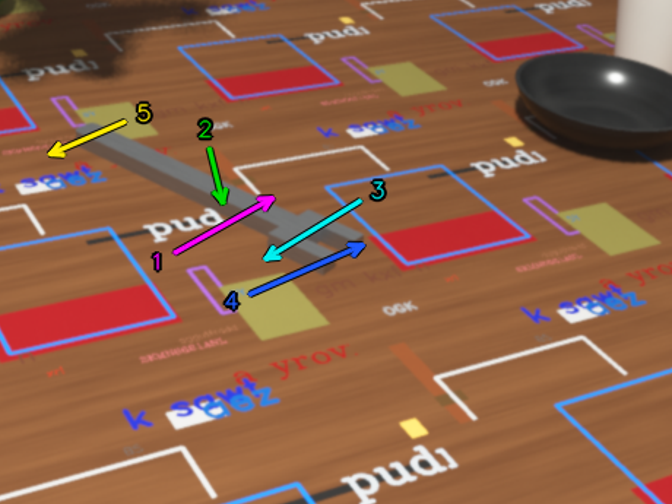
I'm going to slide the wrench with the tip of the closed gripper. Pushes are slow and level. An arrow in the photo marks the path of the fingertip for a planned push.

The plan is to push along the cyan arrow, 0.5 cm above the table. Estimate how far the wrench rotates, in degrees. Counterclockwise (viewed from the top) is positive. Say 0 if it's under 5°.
-31
